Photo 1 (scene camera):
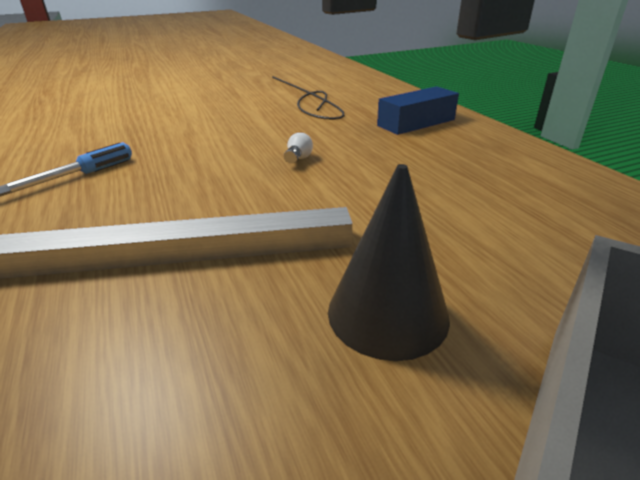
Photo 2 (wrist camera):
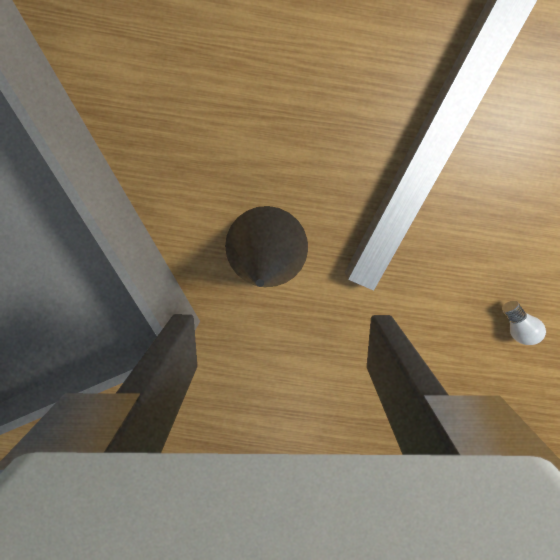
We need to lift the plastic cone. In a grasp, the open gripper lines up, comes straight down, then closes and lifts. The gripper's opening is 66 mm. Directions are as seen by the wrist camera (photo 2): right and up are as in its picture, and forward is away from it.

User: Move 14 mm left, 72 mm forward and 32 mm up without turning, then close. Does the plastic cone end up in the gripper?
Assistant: Yes

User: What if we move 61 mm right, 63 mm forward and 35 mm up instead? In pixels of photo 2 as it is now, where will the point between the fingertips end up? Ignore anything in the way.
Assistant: (390, 259)

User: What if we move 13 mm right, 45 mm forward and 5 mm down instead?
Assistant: (306, 336)
